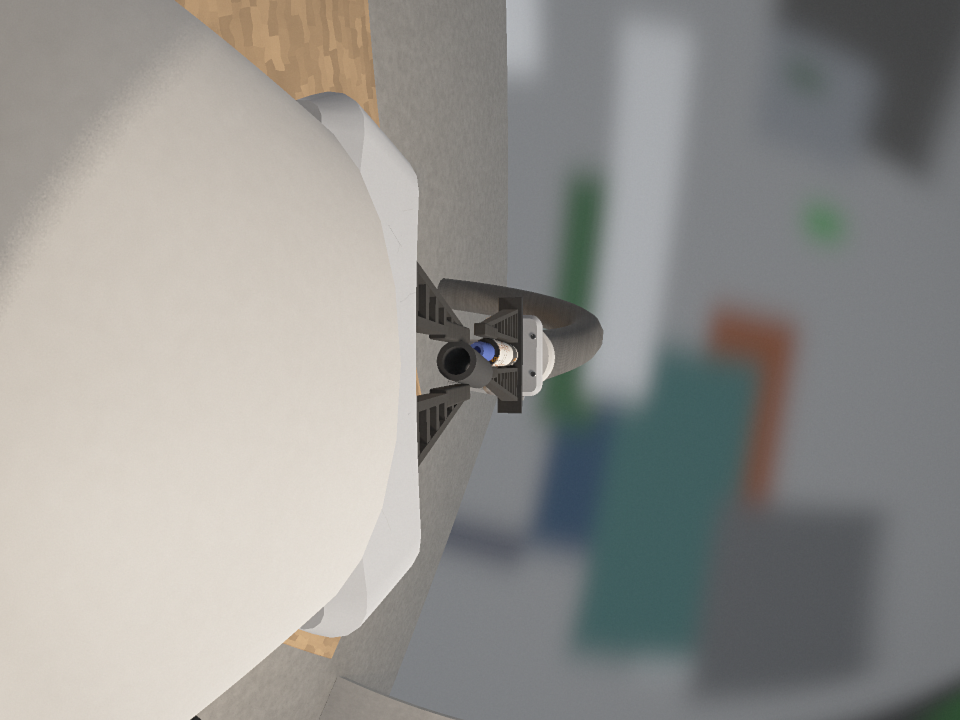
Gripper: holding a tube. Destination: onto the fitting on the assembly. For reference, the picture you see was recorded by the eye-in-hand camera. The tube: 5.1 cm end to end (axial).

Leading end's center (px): [477, 372]
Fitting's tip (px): [476, 350]
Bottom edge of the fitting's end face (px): [476, 358]
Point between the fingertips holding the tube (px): [462, 363]
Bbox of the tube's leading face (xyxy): [461, 356, 492, 388]
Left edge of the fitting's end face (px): [468, 351]
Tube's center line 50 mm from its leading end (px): [456, 360]
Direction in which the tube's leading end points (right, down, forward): [0.17, 0.13, 0.98]
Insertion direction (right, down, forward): [0.23, 0.01, 0.97]
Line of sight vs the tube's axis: 12°
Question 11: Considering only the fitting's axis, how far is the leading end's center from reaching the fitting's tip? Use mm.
Can't tell exactly from nearly end-on: about 5 to 29 mm. A side view would help.
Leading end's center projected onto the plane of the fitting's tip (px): [481, 371]
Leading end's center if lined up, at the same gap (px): [471, 350]
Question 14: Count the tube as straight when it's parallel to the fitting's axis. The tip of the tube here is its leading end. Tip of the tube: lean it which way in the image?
Right
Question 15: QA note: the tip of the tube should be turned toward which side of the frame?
Right
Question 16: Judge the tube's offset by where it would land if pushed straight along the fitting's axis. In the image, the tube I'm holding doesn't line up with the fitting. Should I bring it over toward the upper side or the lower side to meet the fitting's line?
upper
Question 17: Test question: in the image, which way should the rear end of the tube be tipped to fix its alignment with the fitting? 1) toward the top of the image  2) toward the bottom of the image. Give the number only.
2
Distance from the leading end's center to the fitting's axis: 13 mm
